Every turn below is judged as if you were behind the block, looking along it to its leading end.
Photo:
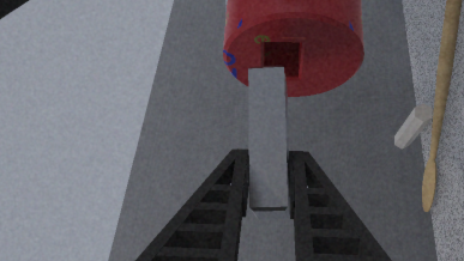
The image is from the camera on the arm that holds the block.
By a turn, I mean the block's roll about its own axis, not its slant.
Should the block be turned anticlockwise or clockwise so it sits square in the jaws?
clockwise

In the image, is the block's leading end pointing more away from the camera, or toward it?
away
